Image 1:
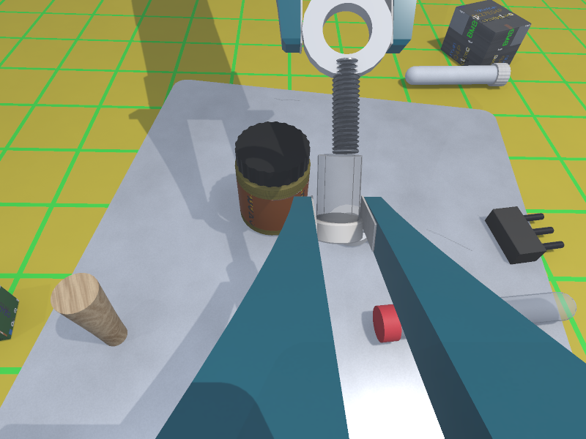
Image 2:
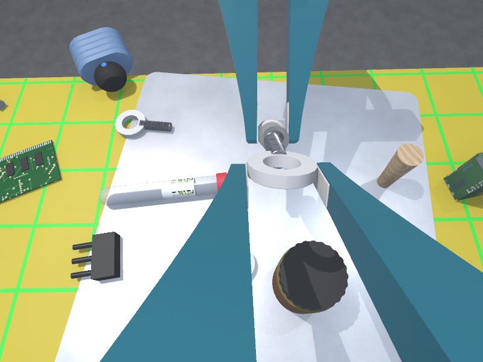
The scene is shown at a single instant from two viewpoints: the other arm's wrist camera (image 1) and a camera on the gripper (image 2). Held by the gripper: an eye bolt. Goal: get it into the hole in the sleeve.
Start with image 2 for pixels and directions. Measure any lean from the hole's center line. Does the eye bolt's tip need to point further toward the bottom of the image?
Yes

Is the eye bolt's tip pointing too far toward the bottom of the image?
No

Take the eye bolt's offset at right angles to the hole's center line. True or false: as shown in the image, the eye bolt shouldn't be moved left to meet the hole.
True

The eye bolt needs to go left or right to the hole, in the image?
Right
